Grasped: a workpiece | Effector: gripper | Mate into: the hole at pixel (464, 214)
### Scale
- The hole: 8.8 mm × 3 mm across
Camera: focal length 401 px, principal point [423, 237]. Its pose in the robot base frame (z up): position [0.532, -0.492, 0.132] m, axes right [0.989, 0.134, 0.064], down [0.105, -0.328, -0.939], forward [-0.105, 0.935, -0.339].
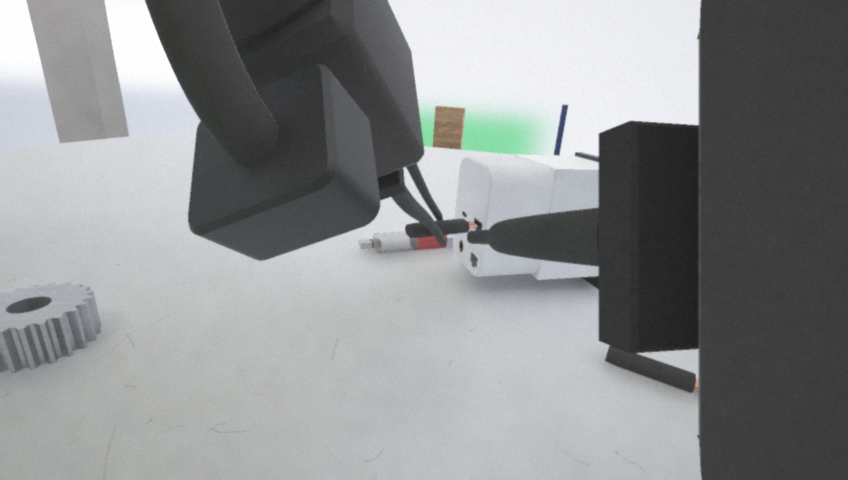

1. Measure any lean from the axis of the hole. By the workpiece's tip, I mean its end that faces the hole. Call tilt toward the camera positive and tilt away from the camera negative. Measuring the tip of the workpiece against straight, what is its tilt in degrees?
-12.2°
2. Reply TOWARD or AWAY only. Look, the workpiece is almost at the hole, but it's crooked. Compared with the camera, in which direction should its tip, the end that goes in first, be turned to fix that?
TOWARD
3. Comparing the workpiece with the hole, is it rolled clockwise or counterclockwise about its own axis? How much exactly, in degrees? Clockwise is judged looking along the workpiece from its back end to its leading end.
Unclear from this view: somewhere between 9.0° clockwise and 29.0° counterclockwise. A closer look or another angle would help.
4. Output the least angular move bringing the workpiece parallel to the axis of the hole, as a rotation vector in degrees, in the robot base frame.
[0, 0, -13]
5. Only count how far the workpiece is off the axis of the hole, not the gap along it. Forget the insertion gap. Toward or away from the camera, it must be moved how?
Away from the camera
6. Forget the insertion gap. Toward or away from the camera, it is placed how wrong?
Too much toward the camera
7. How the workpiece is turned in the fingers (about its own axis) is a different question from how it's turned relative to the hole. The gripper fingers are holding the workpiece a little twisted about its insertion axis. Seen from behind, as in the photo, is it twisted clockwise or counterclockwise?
Counterclockwise
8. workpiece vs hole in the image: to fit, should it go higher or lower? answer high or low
high
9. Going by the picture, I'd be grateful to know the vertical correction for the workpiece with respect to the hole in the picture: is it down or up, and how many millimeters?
Up, 7.2 mm
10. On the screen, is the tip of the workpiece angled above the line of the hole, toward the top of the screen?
Yes
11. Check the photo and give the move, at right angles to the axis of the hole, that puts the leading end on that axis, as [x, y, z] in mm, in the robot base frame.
[-11.2, 27.0, -2.0]
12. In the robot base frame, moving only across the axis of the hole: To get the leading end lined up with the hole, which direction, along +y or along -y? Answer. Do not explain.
+y
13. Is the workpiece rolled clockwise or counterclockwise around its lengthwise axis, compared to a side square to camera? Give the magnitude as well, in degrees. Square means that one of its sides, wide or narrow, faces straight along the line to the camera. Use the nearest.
Can't tell exactly from this view: probably between 52.0° clockwise and 15.0° clockwise. A closer look or another angle would help.
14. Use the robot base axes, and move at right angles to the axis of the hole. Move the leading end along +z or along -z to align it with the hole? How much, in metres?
0.0020 m -z
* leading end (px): [473, 224]
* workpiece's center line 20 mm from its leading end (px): [447, 227]
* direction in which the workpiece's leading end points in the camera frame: [0.88, -0.10, 0.46]
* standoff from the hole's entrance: 0.0046 m
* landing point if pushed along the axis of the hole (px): [480, 224]
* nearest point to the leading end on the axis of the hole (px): [458, 214]
